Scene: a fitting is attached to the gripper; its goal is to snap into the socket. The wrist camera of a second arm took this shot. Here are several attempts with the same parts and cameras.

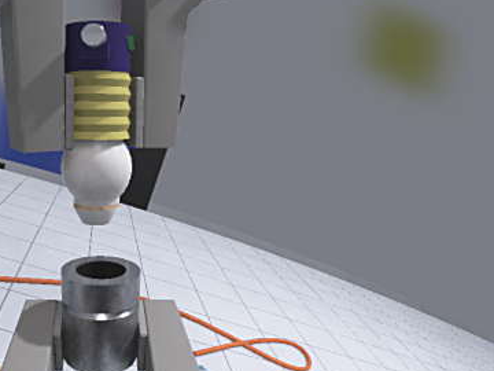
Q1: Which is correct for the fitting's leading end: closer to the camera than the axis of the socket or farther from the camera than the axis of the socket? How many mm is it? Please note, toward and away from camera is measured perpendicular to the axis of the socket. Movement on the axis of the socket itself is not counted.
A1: 1.3 mm closer
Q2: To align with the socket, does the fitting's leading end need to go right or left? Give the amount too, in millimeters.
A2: 1.2 mm right
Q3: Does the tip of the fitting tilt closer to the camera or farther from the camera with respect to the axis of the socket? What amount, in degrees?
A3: 0°
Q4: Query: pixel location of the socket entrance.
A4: (100, 269)
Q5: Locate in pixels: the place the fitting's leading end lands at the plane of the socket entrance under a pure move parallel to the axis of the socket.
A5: (95, 271)

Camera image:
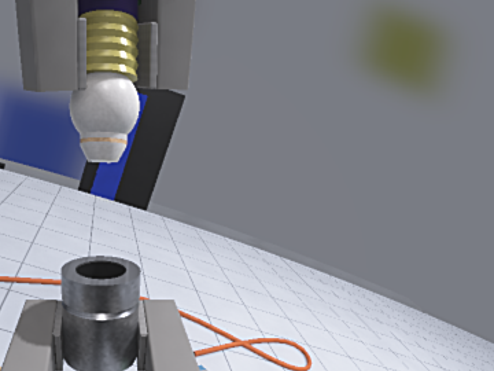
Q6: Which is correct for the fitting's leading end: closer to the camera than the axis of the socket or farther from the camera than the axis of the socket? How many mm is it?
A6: 0.3 mm closer
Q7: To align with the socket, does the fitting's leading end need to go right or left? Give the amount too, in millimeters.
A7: 0.1 mm left
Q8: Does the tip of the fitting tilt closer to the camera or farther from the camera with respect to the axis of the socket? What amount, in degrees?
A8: 12° closer
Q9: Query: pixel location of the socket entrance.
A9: (100, 269)
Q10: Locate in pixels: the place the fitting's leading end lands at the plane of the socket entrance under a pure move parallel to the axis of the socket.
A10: (101, 269)

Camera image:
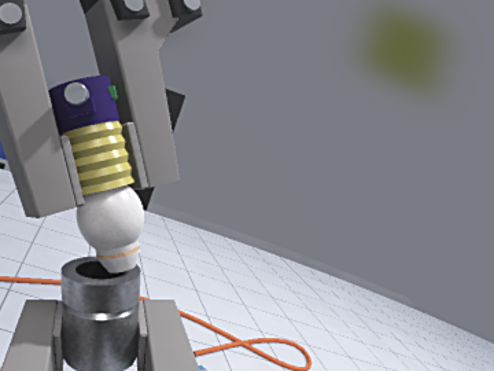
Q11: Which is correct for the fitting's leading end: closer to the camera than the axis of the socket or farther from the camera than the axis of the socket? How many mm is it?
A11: 1.4 mm closer
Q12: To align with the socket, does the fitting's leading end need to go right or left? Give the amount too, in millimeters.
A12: 4.7 mm left
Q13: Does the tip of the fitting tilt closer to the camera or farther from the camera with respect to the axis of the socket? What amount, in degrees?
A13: 7° closer
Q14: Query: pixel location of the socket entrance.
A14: (100, 269)
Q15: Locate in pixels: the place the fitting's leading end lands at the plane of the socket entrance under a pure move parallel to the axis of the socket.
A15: (121, 272)

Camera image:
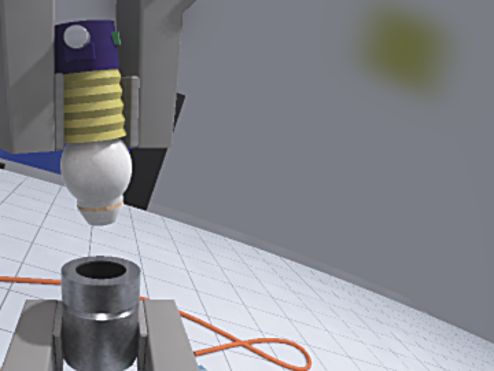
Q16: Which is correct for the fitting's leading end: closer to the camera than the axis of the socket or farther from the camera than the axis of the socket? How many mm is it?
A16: 1.5 mm closer
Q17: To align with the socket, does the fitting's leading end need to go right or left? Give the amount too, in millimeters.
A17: 0.1 mm left
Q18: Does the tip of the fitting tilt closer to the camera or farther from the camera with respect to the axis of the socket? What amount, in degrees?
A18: 3° farther
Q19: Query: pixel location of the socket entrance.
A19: (100, 269)
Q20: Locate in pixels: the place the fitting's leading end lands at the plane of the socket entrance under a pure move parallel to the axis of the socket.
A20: (101, 271)

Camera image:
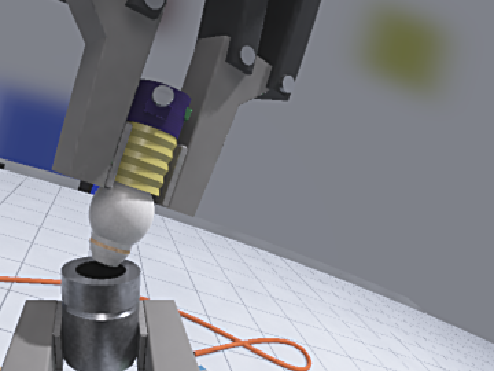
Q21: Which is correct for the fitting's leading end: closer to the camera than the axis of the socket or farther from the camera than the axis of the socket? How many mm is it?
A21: 1.9 mm farther
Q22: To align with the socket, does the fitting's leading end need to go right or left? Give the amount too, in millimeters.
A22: 0.8 mm left
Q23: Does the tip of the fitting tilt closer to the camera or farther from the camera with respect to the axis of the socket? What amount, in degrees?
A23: 9° closer
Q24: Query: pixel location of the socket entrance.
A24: (100, 269)
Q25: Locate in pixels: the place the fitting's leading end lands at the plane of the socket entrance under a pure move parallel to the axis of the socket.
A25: (104, 266)

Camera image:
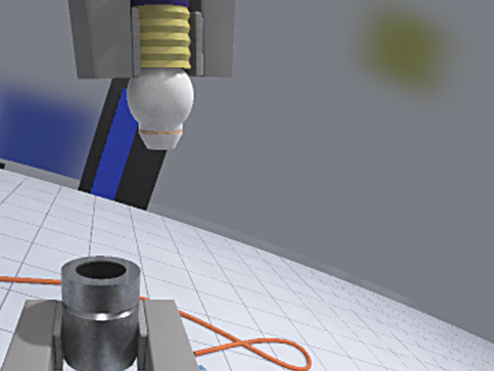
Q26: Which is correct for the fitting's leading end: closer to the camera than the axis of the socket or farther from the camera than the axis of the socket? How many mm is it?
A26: 7.9 mm farther
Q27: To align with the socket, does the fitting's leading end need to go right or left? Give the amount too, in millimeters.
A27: 12.6 mm left
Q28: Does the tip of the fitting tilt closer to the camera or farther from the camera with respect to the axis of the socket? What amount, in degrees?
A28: 5° farther
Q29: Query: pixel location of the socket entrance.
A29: (100, 269)
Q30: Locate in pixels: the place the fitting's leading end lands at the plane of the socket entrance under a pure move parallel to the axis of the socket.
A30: (155, 259)

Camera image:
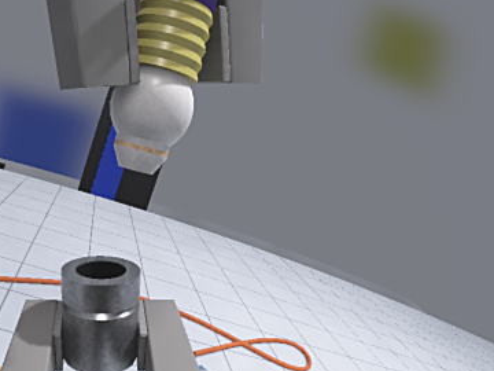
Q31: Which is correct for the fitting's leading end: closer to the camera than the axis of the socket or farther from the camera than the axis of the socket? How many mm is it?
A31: 14.1 mm closer
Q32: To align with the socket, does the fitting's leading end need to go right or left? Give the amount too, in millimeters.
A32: 6.5 mm left
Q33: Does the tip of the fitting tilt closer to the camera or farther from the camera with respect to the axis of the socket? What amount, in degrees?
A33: 6° closer
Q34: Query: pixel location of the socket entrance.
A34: (100, 269)
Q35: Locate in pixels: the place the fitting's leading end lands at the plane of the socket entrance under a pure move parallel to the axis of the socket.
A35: (131, 296)

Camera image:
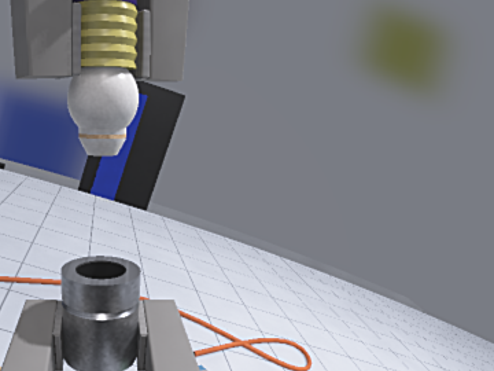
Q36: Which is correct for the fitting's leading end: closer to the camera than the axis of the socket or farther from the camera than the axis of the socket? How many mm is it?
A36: 0.0 mm
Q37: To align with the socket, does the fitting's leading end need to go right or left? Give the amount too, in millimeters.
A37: 0.0 mm
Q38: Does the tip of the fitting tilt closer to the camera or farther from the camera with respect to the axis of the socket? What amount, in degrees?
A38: 0°
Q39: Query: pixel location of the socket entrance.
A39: (100, 269)
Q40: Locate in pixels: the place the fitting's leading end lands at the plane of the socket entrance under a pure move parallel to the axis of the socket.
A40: (100, 269)
